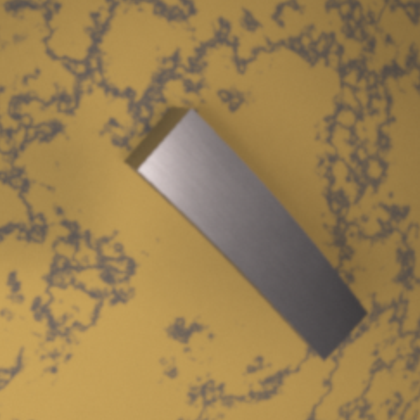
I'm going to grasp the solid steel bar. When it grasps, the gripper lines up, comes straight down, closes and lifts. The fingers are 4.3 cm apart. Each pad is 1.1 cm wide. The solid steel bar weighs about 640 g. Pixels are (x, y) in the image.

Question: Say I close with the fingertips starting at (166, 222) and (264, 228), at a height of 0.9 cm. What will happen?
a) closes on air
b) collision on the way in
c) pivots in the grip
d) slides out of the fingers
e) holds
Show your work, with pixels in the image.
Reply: Way in: a finger hits the solid steel bar at (280, 227).
Answer: b
